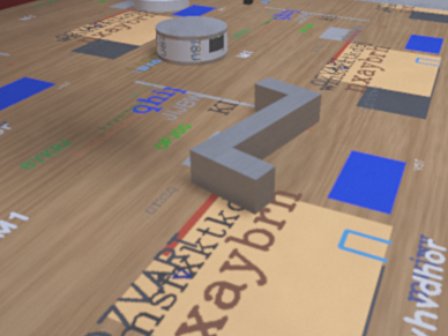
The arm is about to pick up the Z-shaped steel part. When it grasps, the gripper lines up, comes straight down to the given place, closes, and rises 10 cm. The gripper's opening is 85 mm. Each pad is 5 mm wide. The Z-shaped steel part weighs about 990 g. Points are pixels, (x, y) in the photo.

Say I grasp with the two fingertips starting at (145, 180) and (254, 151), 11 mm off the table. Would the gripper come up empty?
Yes
